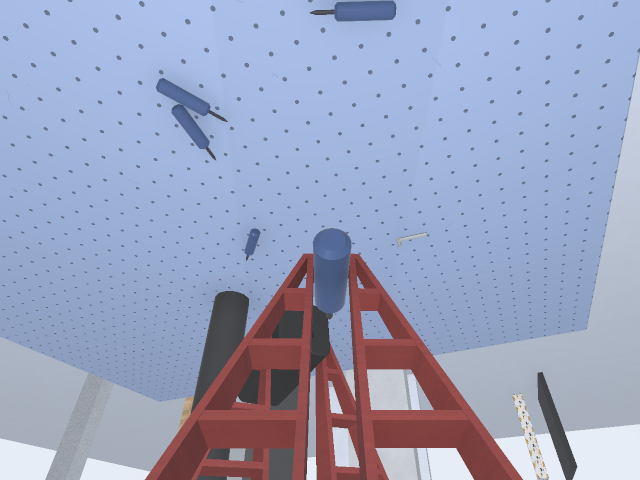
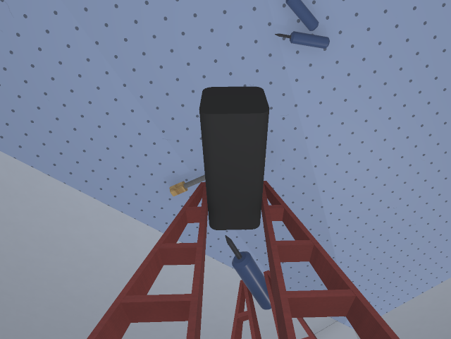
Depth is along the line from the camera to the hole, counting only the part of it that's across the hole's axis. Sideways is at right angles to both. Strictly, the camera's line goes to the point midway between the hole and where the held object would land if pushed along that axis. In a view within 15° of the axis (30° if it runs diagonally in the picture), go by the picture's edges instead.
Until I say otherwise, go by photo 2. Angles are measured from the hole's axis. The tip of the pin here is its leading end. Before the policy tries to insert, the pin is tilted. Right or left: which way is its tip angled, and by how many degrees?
Left, 25.7 degrees
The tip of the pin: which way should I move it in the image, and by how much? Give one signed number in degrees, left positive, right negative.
-25.7°
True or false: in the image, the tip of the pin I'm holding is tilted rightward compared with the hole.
False
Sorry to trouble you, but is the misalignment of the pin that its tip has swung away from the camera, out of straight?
Yes
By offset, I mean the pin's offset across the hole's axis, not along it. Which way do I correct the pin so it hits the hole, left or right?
right
